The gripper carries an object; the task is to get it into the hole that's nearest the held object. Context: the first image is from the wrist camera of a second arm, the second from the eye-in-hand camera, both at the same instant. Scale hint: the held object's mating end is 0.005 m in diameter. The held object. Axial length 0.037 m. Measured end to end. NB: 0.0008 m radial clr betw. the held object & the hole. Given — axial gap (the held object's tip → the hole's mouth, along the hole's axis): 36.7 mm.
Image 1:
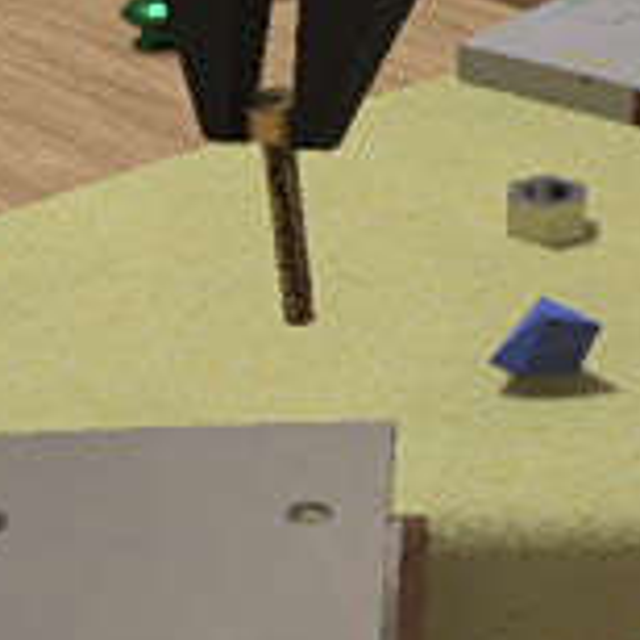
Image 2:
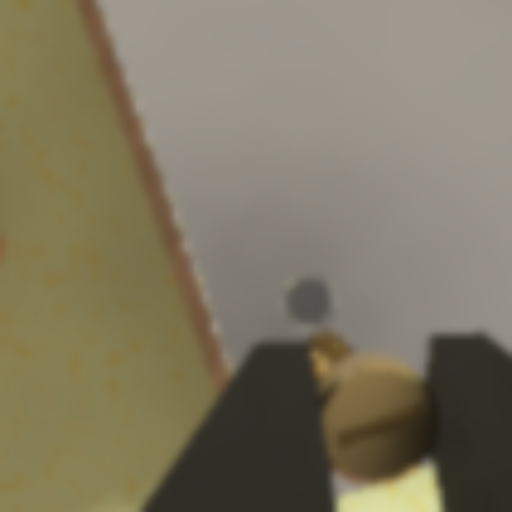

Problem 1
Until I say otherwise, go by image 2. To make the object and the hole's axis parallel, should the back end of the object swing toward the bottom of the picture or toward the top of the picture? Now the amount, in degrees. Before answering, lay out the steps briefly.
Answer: Leading end at (324, 353)
30 mm back along its center line: (366, 408)
If it were straight, that would be at (359, 422)
The difference has a component of 13.8 px toward the top of the picture
At about 12.25 px/mm, that's 13.8 / 12.25 = 1.1 mm
Its back end leans asin(1.1 / 30) = 2° that way, so its leading end points toward the bottom of the picture
=> down, 2 degrees

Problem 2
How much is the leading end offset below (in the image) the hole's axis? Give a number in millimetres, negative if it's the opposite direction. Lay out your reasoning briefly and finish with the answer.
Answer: Leading end at (324, 353), hole at (309, 302)
Gap along the axis ≈ 36.7 mm
Pushed straight in, it lands at (299, 303)
Its miss has a component of 0.7 px toward the bottom of the picture
Scale that way ≈ 7.3 px/mm
Offset = 0.7 / 7.3 = 0.1 mm
=> +0.1
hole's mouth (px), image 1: (309, 513)
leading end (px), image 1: (299, 319)
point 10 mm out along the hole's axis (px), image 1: (304, 463)
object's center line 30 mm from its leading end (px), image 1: (278, 140)
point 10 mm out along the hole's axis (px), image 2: (316, 313)
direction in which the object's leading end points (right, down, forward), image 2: [0.07, -0.05, 1.00]
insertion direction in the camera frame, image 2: [0.09, -0.09, 0.99]
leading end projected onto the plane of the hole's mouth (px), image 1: (317, 514)
